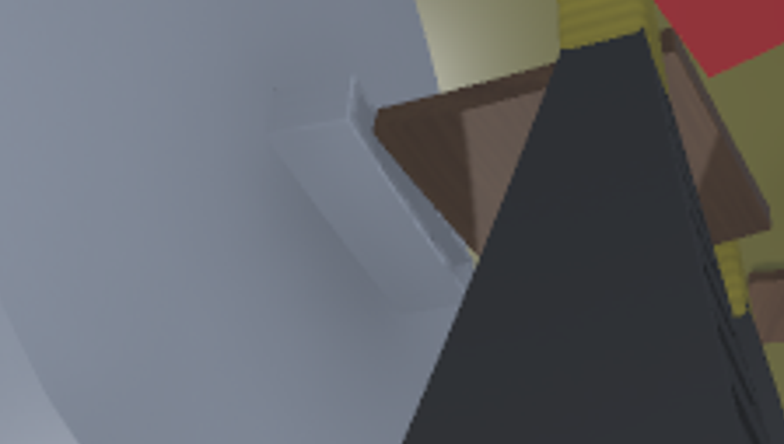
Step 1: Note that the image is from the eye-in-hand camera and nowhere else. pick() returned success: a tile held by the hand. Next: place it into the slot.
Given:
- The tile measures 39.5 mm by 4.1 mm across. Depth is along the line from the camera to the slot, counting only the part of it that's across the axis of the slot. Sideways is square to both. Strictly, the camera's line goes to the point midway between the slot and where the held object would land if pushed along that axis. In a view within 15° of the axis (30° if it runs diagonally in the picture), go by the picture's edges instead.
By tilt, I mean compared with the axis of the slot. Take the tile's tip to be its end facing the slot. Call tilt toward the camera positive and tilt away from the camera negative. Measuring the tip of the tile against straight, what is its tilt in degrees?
-8°

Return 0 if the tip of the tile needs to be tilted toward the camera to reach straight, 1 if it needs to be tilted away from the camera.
0

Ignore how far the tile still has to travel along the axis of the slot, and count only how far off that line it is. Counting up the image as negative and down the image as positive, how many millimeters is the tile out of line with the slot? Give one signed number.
+2.2 mm
